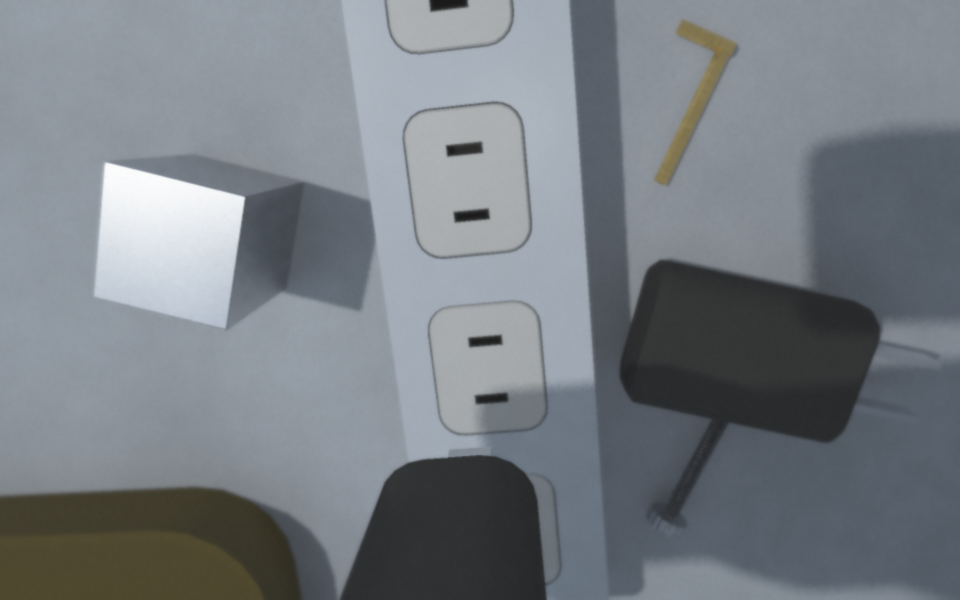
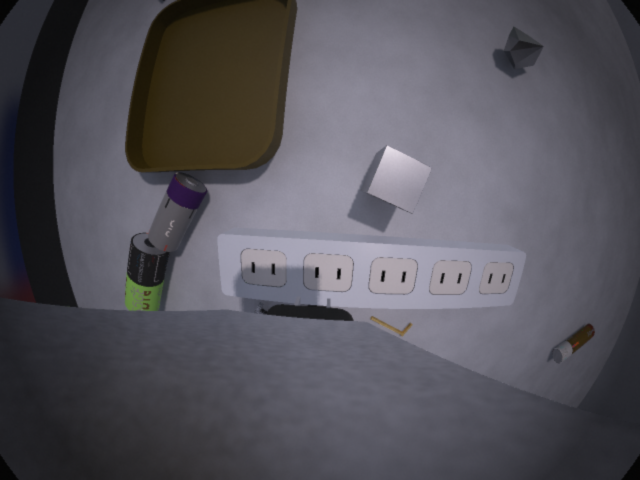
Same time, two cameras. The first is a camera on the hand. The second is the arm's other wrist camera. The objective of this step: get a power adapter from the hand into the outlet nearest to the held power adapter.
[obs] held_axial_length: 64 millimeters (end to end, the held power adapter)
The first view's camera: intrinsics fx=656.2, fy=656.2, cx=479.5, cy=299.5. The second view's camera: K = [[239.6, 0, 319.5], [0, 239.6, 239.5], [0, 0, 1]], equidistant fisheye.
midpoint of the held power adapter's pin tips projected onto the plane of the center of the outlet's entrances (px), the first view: (486, 390)
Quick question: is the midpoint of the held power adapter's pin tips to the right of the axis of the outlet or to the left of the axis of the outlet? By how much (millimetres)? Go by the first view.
0.0 mm
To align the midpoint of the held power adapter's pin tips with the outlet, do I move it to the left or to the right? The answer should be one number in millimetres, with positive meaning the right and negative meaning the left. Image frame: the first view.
0.0
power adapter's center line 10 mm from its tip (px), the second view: (311, 315)
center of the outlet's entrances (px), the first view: (488, 370)
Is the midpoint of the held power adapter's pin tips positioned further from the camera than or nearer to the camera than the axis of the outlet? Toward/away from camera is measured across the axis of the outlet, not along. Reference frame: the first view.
further
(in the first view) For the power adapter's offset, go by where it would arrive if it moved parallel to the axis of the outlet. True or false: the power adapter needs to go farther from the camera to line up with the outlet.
False
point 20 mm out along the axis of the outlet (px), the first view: (484, 410)
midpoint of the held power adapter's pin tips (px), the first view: (475, 489)
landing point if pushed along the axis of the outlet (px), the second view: (320, 271)
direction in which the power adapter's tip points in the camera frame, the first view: [0.05, -0.24, 0.97]
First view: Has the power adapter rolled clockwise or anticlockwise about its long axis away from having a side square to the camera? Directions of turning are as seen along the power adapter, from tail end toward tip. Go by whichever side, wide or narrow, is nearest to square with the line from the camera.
anticlockwise
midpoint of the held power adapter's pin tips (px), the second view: (313, 303)
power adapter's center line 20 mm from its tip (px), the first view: (465, 574)
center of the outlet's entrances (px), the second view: (327, 273)
